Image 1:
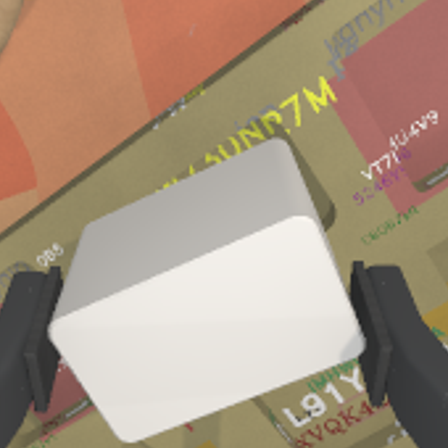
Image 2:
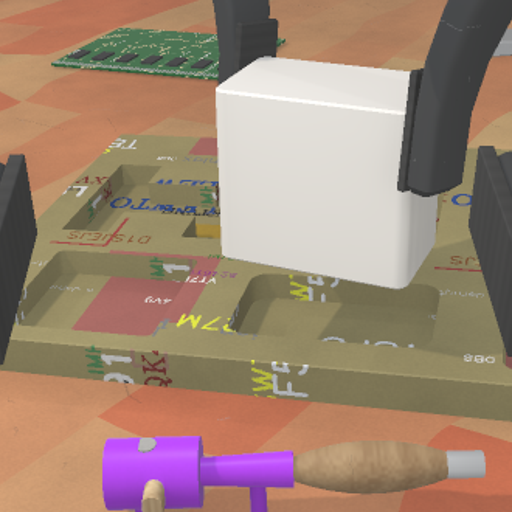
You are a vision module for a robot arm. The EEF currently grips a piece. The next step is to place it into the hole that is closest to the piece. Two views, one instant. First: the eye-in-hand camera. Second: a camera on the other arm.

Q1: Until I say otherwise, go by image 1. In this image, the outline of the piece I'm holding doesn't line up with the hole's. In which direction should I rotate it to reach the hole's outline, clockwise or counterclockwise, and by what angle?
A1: Counterclockwise, 10°.

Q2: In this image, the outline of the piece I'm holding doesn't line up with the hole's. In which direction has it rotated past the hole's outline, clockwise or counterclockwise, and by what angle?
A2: Clockwise, 10°.

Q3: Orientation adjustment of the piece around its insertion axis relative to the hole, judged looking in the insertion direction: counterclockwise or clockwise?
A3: counterclockwise

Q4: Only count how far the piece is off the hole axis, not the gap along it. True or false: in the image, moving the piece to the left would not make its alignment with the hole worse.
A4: False

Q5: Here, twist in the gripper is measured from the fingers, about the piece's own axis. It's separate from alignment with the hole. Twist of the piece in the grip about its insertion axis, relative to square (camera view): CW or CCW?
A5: CCW

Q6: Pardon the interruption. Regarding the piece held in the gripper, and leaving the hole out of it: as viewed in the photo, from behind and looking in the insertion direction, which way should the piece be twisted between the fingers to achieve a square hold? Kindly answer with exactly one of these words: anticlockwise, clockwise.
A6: clockwise

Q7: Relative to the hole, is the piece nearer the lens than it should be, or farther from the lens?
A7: Nearer

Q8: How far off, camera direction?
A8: 6 mm too close to the camera.

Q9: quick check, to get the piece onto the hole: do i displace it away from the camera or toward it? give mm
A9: away from the camera, 6 mm
